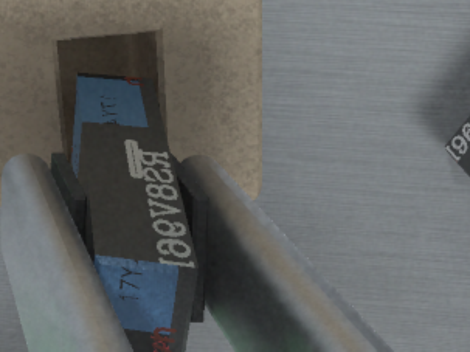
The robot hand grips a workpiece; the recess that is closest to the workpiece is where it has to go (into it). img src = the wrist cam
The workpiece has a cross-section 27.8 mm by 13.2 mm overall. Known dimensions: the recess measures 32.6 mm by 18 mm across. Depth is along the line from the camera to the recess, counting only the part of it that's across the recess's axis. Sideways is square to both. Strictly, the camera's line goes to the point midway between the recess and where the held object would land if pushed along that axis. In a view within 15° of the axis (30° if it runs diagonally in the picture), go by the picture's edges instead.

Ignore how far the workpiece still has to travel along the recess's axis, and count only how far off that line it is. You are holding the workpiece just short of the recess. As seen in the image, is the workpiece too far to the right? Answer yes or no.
No

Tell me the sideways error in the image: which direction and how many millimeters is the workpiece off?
Left, 2 mm

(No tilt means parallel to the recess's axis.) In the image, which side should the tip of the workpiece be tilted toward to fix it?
Left

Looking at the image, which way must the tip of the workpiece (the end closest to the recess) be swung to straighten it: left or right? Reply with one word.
left

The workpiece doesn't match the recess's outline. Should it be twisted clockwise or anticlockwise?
anticlockwise

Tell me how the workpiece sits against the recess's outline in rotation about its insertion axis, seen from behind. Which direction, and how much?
Clockwise, 8 degrees

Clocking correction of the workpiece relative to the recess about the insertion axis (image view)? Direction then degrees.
CCW 8 deg

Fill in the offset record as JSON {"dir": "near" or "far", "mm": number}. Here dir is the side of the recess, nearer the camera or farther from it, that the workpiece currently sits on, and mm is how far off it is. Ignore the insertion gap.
{"dir": "far", "mm": 3}

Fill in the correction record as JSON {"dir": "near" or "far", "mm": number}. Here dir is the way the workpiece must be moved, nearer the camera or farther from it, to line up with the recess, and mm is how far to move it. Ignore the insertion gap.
{"dir": "near", "mm": 3}
